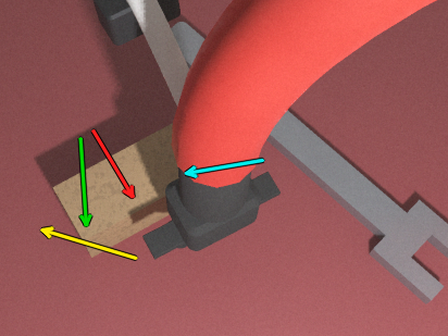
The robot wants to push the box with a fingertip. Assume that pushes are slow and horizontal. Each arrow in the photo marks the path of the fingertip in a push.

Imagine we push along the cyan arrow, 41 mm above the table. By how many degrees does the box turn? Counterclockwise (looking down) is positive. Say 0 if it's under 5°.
0
